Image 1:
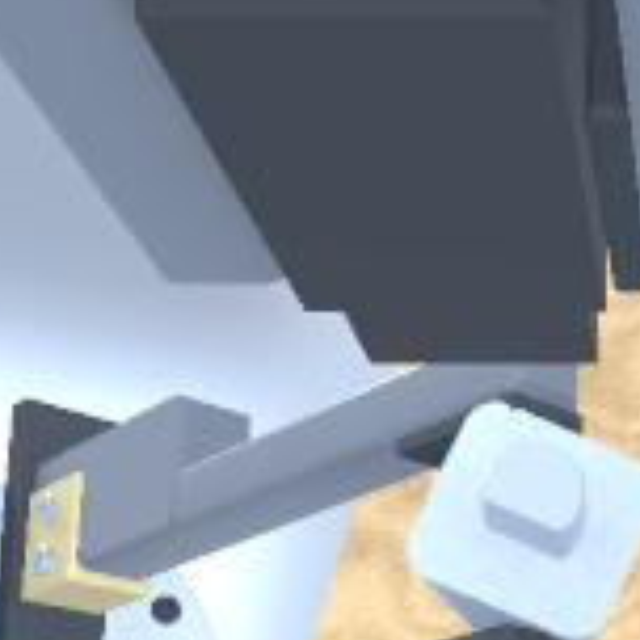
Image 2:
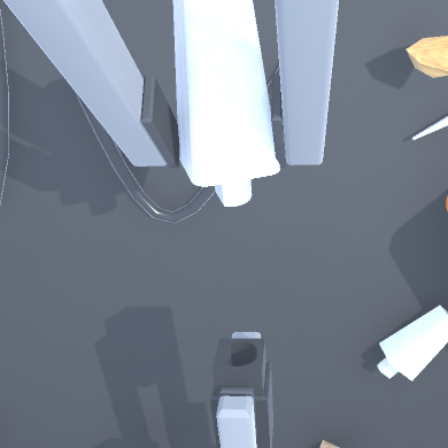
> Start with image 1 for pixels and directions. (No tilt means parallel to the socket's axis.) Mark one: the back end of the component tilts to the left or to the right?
left
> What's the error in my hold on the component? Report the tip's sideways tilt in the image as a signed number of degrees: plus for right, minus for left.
5°
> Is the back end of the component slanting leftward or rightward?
It slants leftward.
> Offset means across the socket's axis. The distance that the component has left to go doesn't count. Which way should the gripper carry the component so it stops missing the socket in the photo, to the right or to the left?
It should carry it to the right.
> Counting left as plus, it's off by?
2.6 mm
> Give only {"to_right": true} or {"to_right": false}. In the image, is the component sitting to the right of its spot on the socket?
{"to_right": false}
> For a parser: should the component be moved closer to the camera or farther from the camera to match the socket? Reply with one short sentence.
It should be moved closer to the camera.
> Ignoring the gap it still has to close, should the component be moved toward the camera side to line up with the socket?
Yes
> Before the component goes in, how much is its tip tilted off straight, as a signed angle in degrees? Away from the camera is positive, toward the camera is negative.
-2°
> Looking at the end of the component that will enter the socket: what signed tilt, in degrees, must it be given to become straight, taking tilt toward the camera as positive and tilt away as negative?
-2°
